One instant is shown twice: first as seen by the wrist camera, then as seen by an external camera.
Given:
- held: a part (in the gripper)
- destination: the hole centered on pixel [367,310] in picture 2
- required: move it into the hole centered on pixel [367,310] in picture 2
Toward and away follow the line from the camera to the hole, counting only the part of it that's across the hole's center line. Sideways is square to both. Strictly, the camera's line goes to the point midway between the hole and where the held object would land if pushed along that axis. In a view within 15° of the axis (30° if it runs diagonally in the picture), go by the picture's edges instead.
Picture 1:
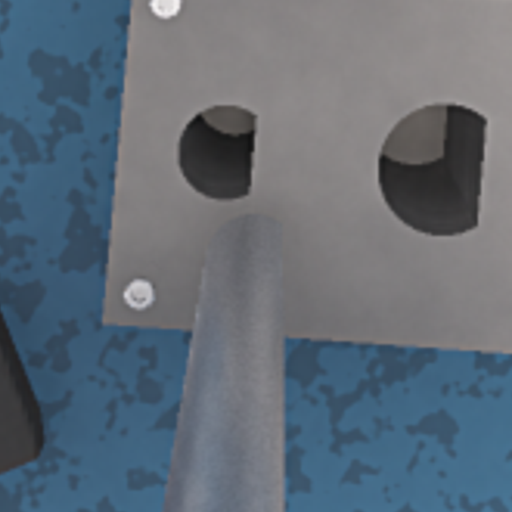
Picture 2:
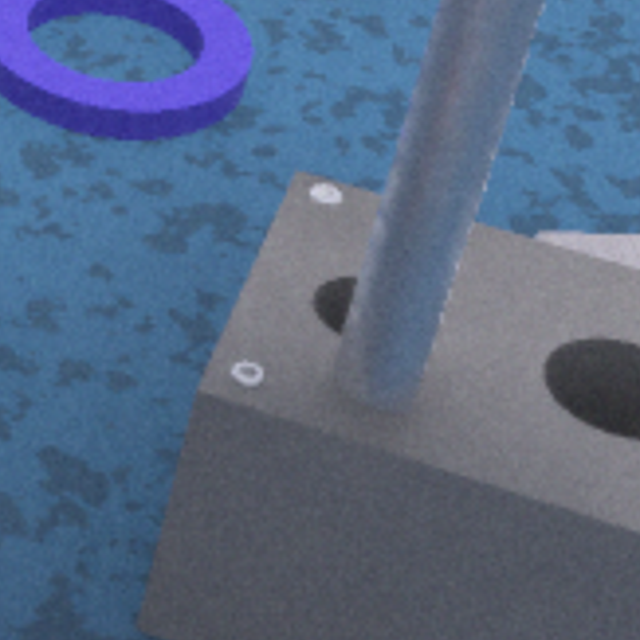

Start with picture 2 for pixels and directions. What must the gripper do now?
Move the part 5.2 mm to the left and 16.2 mm away from the viewer. Then guide it straight in.
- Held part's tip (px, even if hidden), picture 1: x=252, y=259
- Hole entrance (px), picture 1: x=225, y=152
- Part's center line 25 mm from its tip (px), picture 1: x=248, y=327
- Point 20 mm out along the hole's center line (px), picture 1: x=218, y=190
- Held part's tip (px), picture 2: x=387, y=380
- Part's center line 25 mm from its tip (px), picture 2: x=431, y=240
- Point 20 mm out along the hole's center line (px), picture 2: x=400, y=199
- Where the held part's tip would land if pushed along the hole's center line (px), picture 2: x=384, y=389
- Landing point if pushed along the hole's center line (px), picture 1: x=253, y=255
